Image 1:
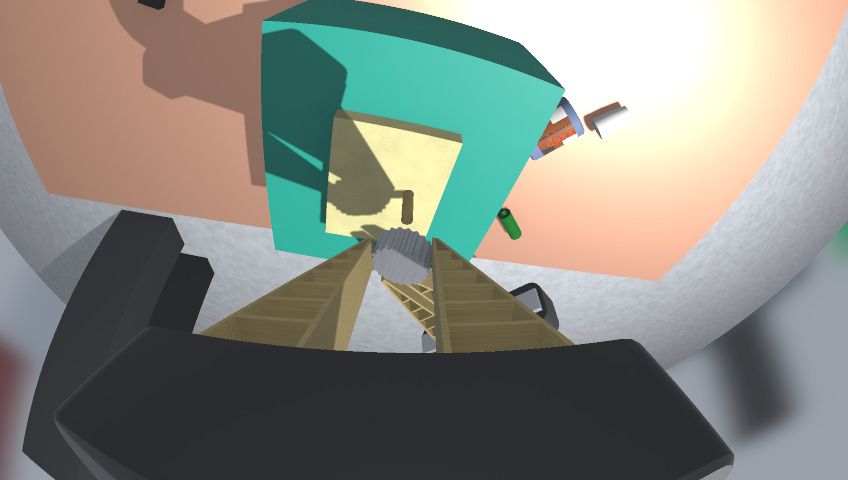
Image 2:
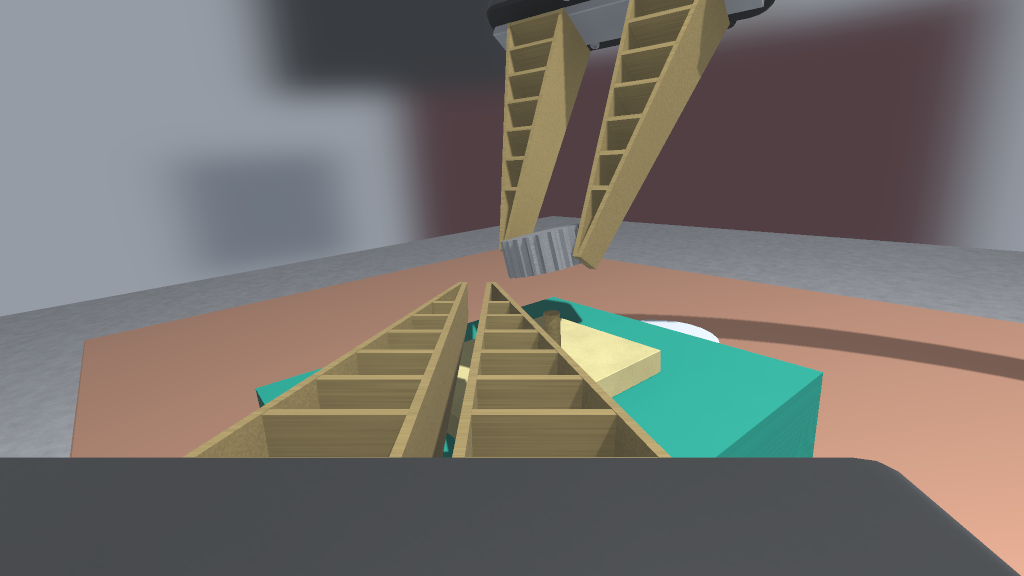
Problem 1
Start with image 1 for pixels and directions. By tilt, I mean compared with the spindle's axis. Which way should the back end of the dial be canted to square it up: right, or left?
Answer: It should be canted right.
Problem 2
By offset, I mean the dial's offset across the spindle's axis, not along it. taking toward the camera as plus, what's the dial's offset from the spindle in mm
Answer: -1 mm
